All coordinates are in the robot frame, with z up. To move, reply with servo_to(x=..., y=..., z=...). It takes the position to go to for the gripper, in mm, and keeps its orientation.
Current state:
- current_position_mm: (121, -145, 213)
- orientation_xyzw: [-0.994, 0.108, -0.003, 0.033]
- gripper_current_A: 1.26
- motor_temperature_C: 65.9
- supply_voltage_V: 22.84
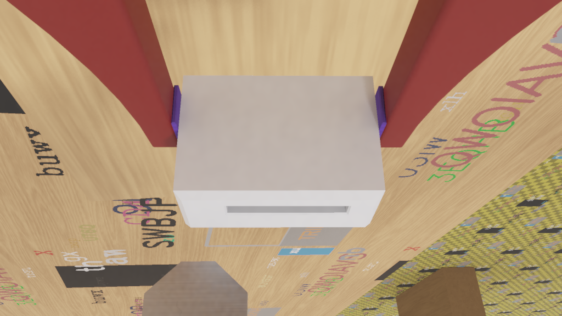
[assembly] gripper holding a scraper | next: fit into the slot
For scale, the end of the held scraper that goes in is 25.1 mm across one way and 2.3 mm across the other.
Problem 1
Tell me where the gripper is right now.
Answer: (121, -145, 213)
